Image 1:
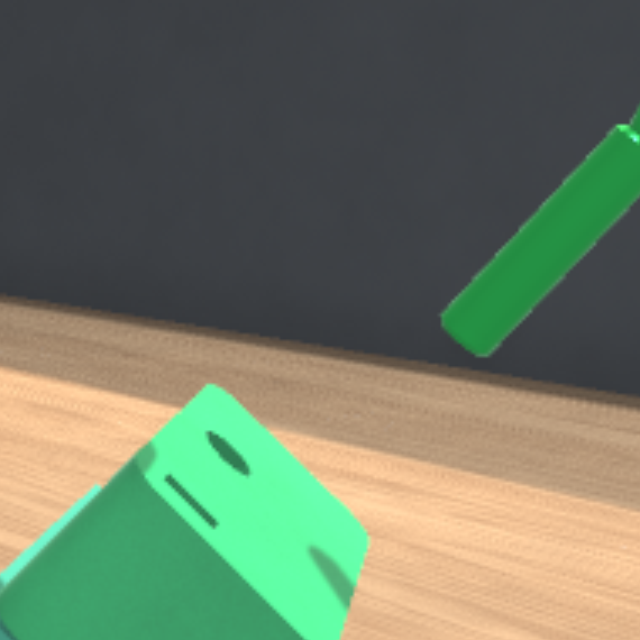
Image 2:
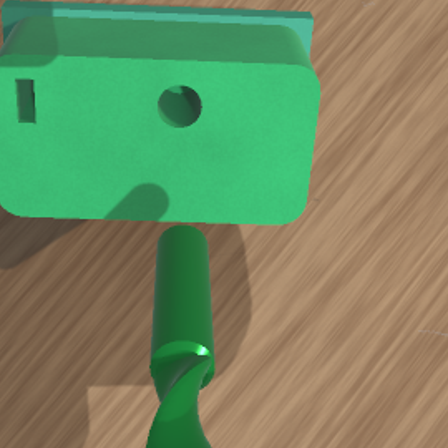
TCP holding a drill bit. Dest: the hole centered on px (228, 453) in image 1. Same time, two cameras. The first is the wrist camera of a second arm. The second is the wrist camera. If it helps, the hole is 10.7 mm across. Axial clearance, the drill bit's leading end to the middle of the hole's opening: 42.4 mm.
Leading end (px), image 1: (460,339)
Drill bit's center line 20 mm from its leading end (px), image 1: (542,251)
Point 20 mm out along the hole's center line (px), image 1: (307,375)
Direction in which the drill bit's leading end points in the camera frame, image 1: [-0.61, 0.75, 0.28]
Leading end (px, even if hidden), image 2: (182,245)
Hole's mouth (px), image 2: (179,106)
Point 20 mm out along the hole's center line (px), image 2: (179,139)
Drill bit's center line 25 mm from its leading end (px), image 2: (182,309)
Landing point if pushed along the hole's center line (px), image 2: (181,159)
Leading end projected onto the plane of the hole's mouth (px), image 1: (285,507)

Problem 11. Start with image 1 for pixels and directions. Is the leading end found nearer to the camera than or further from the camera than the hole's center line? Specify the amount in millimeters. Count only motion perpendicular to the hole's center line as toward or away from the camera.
2 mm further

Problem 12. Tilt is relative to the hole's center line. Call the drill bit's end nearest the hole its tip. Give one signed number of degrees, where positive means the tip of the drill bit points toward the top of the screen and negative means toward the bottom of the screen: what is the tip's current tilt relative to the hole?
-3

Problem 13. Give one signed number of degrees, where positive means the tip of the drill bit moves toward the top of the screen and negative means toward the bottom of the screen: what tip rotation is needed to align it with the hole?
3

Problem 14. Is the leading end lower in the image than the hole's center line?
Yes
